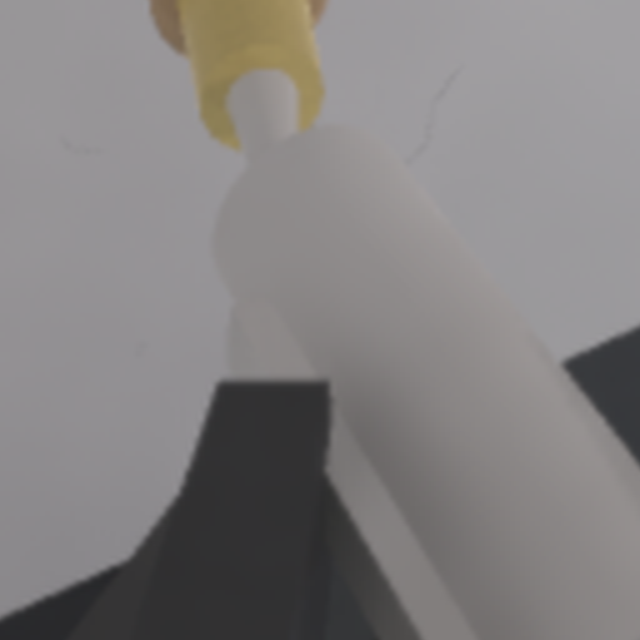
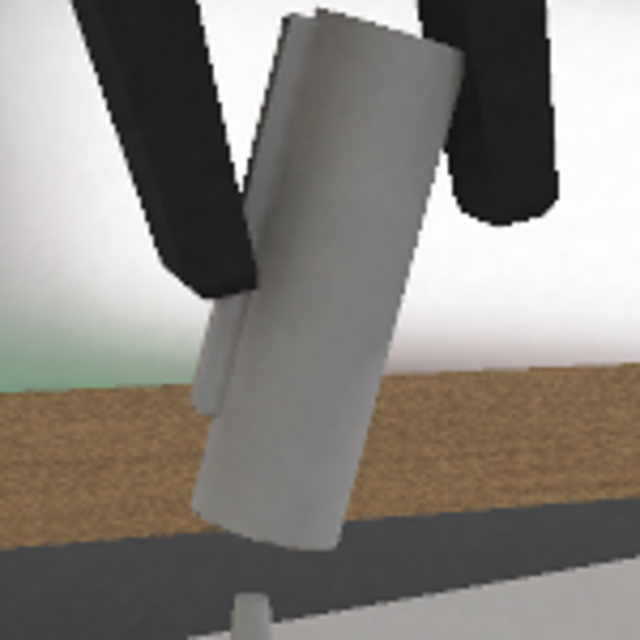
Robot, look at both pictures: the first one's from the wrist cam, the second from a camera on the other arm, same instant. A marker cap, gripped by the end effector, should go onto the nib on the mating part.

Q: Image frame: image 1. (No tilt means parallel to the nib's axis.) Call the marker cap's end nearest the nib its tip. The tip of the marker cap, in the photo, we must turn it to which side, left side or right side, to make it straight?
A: right
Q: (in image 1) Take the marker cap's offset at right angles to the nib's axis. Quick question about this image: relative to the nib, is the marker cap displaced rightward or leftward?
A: It's displaced rightward.
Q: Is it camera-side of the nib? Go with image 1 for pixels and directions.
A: Yes.
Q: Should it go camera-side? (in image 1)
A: No.
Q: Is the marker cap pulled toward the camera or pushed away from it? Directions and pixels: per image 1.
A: pulled
